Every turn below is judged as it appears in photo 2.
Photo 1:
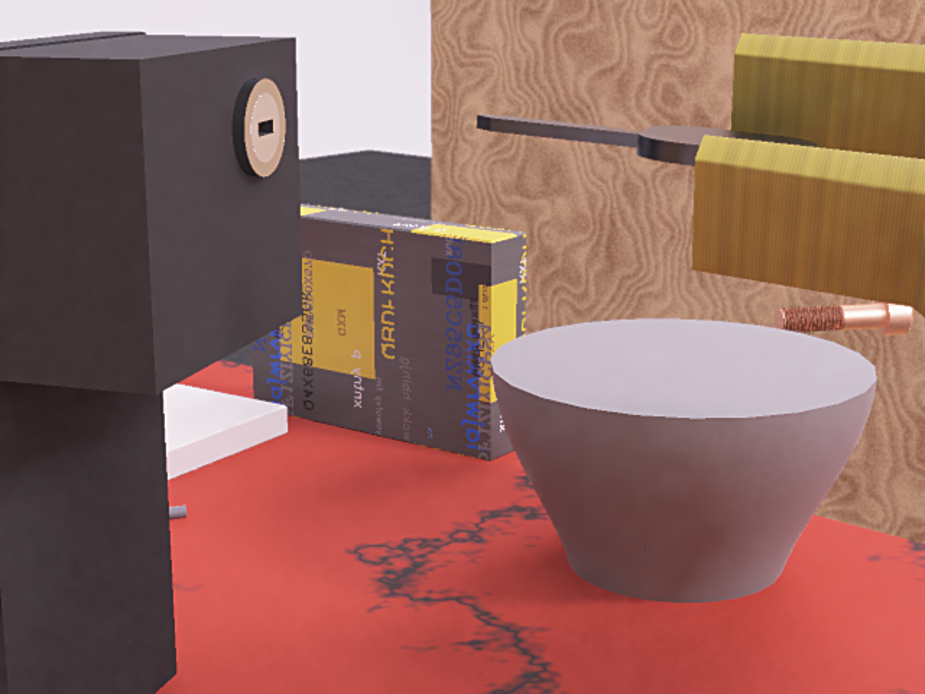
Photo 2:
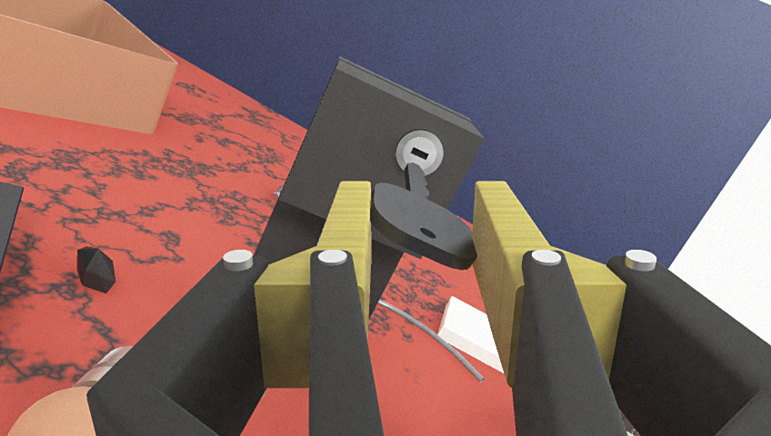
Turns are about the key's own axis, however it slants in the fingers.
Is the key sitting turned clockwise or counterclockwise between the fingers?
clockwise

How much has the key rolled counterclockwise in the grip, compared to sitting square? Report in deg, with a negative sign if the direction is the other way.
-27
